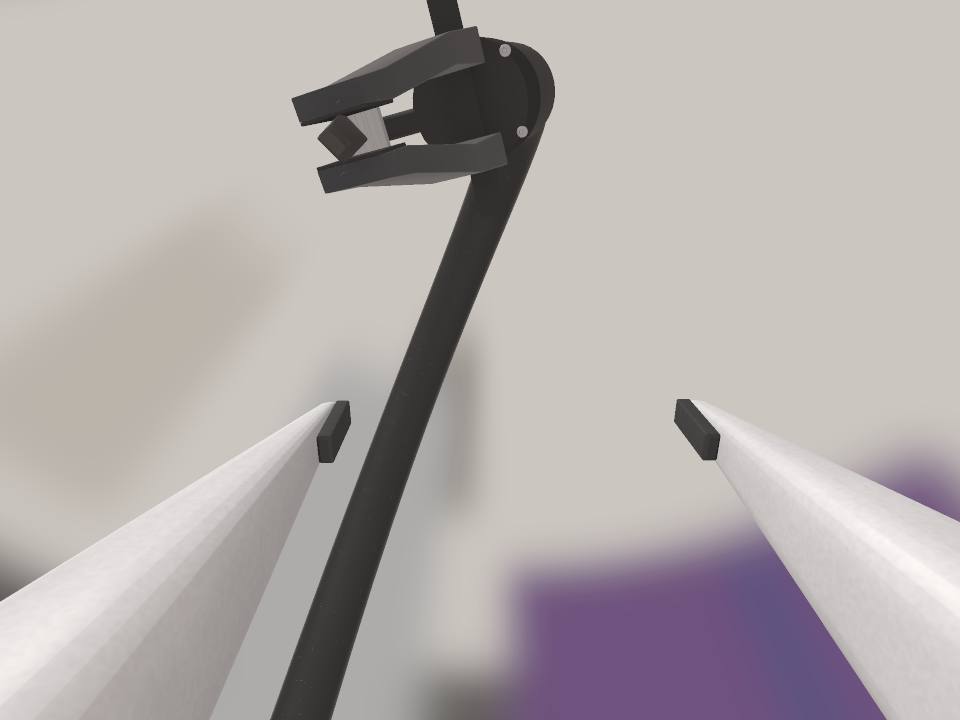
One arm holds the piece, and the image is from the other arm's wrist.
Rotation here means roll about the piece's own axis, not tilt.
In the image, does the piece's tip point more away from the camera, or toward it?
Toward
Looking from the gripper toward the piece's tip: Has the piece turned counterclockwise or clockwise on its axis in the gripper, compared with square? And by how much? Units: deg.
Clockwise, 29°
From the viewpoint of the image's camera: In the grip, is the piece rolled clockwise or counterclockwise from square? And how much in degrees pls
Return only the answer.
Counterclockwise, 29°
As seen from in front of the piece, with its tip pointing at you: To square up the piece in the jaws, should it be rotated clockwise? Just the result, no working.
Yes
